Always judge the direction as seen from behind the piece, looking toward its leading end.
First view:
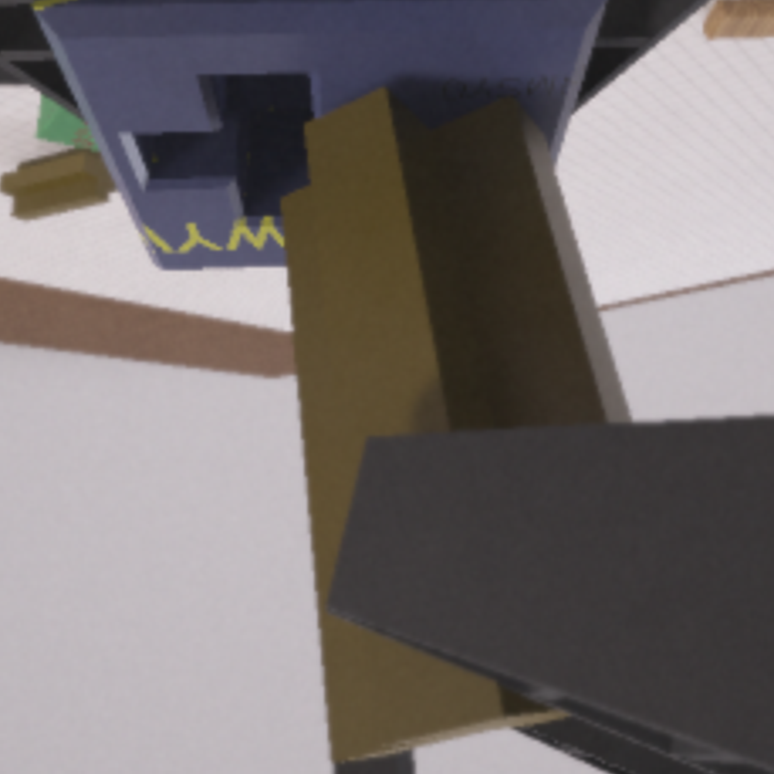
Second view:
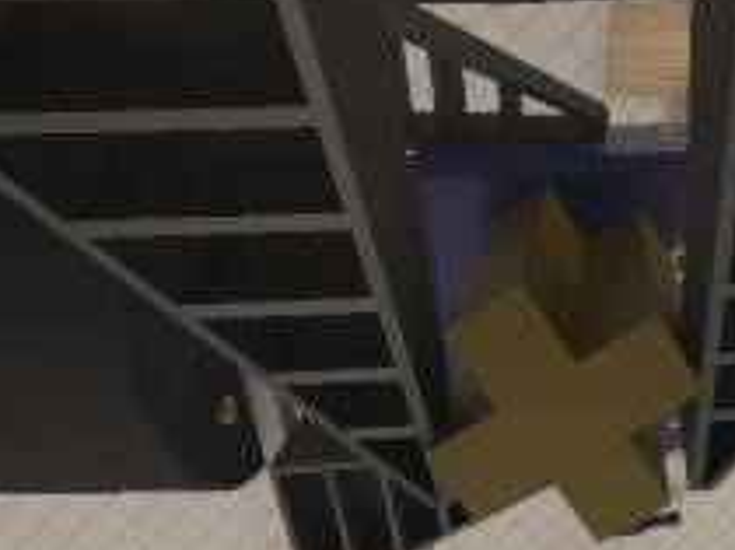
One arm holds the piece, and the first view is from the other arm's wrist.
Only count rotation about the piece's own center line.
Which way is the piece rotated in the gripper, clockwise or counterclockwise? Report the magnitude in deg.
30 deg counterclockwise
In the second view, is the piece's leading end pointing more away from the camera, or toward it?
away
